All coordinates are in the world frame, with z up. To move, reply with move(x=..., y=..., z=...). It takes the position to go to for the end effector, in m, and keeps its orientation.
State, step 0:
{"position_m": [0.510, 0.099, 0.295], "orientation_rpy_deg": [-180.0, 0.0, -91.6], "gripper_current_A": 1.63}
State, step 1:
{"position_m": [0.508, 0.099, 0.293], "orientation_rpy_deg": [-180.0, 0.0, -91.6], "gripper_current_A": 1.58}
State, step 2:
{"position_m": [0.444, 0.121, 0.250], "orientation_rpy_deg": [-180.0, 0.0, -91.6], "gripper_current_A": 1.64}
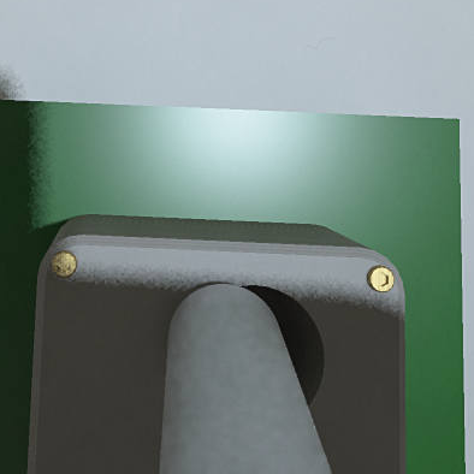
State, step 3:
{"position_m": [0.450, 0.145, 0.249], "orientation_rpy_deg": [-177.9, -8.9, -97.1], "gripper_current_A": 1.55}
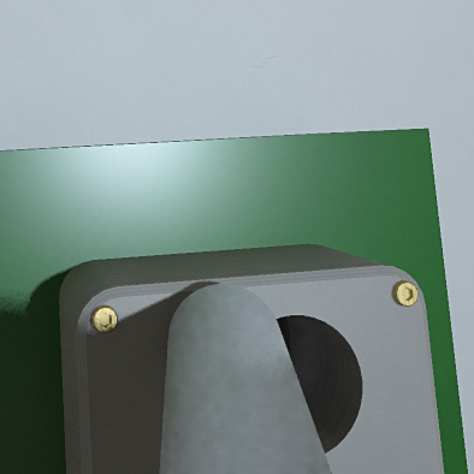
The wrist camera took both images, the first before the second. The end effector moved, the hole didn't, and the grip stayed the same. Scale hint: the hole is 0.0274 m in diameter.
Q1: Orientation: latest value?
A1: [-177.9, -8.9, -97.1]

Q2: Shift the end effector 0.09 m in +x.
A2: move(x=0.540, y=0.145, z=0.249)

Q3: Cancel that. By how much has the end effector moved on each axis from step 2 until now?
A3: [0.006, 0.024, -0.001]
